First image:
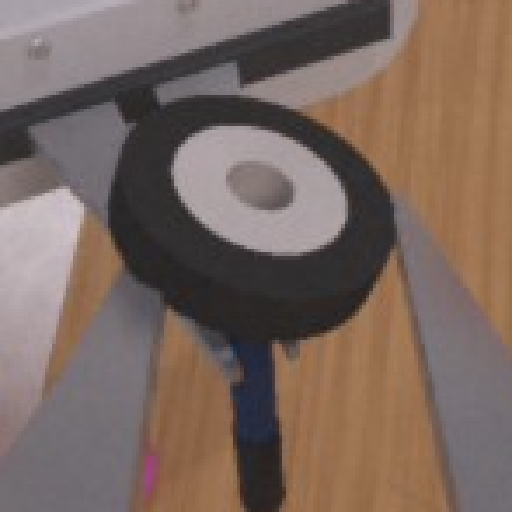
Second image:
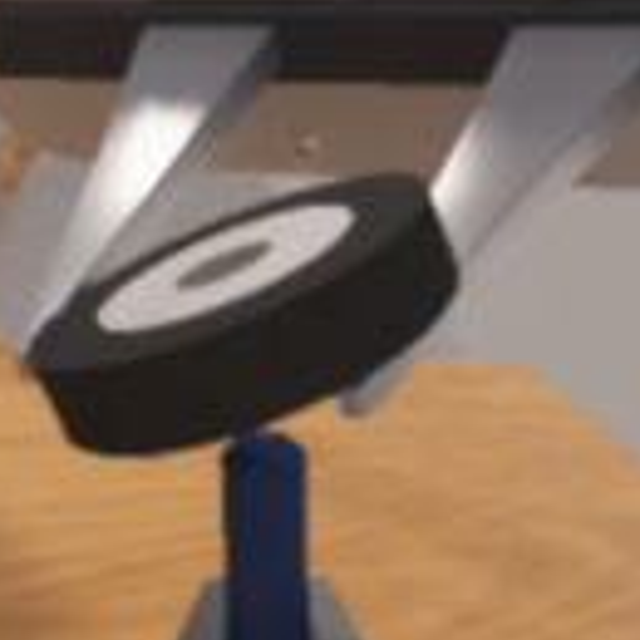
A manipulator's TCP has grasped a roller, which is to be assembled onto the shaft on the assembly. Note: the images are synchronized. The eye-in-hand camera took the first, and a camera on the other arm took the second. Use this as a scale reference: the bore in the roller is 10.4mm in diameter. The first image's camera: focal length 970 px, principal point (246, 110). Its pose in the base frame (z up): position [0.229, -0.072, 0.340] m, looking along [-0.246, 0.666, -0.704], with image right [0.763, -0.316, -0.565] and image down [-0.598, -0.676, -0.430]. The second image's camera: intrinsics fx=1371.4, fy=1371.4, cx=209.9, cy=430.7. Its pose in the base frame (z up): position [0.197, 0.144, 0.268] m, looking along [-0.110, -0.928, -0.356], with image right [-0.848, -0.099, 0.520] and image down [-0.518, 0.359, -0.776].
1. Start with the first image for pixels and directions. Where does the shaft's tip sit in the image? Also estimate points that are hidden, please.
(241, 256)
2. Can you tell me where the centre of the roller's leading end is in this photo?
(243, 231)
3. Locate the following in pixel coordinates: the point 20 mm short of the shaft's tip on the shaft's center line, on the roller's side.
(234, 175)
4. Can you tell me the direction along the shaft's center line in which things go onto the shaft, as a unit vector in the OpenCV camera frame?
[0.05, 0.69, 0.72]
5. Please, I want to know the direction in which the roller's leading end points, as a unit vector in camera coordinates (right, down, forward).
[-0.27, 0.76, 0.59]
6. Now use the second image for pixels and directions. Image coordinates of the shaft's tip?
(263, 441)
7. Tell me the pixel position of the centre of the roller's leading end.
(260, 353)
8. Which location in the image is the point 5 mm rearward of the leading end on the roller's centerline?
(241, 308)
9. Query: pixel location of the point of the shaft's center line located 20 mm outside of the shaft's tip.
(258, 246)
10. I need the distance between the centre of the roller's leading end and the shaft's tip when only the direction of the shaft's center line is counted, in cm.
0.9
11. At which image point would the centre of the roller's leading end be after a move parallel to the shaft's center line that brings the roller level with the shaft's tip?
(262, 434)
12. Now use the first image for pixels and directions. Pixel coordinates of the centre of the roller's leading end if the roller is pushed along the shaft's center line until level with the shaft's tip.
(245, 264)
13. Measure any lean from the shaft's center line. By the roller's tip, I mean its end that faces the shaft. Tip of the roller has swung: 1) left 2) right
1
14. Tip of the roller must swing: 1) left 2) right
2
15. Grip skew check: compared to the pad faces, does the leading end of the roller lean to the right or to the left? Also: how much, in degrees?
18.6 degrees left
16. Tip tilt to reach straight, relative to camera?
7.5° away from the camera.
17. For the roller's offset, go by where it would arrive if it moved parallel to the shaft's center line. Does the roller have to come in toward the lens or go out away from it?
out
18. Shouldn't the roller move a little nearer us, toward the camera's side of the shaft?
No
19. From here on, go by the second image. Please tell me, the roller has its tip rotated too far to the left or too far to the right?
Too far to the right.
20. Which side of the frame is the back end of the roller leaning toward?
Left
